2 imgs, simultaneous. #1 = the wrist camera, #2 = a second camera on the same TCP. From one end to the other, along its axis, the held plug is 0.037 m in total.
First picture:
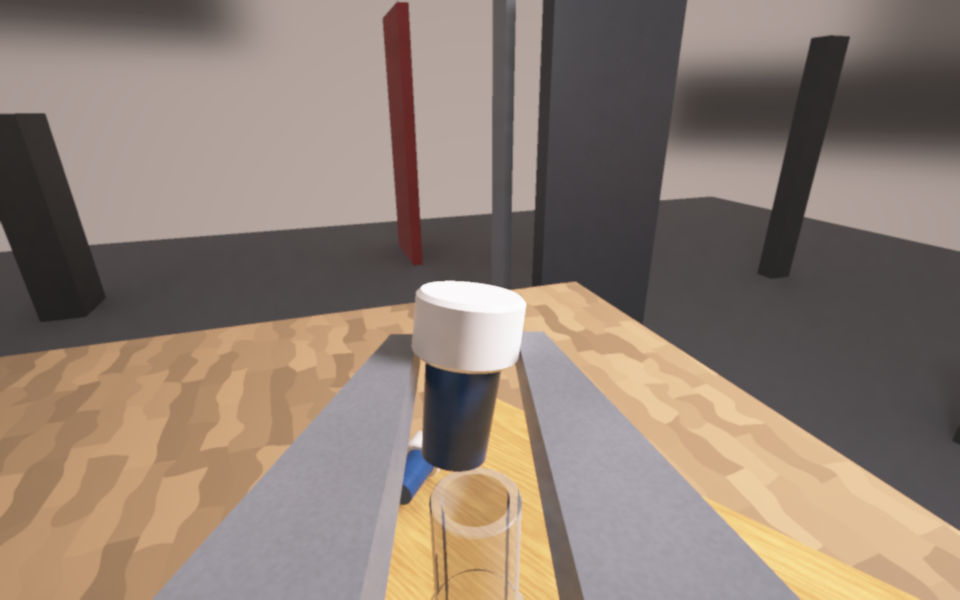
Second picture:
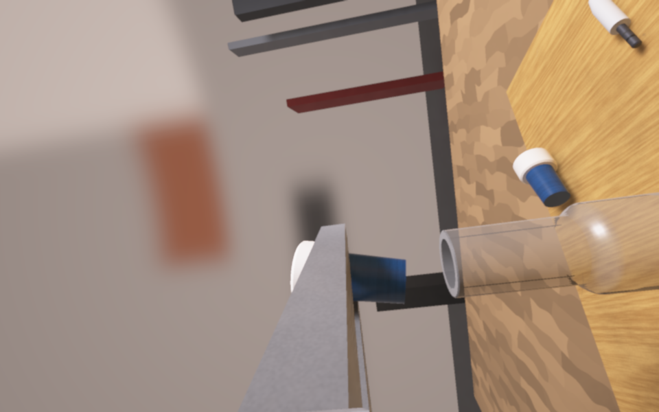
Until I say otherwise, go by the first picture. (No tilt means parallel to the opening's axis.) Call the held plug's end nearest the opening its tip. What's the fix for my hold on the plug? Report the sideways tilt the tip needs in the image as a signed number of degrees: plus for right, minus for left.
7°
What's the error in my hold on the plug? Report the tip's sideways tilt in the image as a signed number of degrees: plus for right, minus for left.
-7°
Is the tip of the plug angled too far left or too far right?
Too far left
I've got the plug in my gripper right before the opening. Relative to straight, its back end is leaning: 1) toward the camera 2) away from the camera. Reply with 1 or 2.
2
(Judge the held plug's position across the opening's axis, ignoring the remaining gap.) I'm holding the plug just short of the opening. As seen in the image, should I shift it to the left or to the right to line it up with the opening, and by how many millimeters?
To the right, 5 mm
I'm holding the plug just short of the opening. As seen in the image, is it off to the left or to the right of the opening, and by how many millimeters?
To the left, 5 mm
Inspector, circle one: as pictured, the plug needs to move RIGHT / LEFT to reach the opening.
Right
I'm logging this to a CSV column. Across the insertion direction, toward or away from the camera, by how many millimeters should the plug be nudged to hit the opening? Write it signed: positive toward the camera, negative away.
-1
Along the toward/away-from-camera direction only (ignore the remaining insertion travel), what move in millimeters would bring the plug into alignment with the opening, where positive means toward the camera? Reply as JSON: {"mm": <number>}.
{"mm": -1}
